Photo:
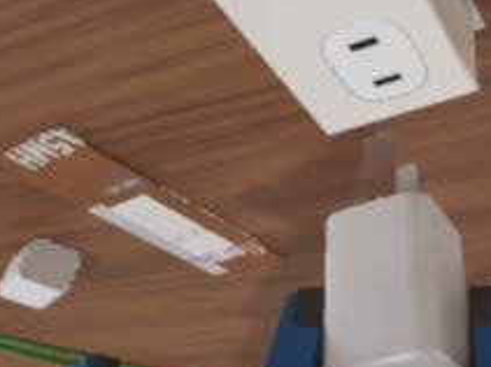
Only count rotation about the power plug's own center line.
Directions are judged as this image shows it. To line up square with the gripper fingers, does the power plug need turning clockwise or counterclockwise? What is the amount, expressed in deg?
Clockwise, 21 degrees

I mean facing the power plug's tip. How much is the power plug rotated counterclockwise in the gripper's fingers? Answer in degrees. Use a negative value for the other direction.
-21

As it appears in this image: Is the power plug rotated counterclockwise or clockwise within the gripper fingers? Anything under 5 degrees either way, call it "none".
Counterclockwise

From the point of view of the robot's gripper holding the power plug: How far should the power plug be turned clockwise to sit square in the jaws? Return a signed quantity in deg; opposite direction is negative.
21
